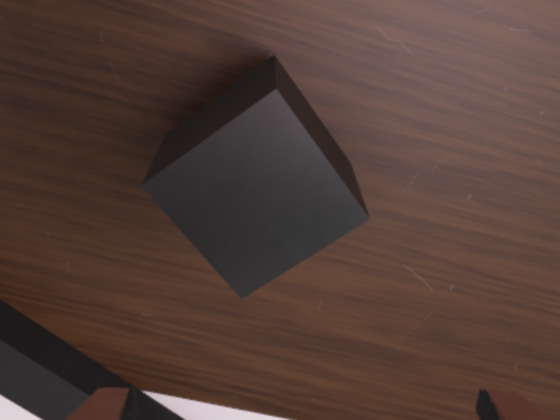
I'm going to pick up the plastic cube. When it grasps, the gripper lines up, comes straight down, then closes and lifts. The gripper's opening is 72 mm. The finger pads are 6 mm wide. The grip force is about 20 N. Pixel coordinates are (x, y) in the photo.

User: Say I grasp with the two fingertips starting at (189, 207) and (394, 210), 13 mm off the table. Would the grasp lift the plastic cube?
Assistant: No
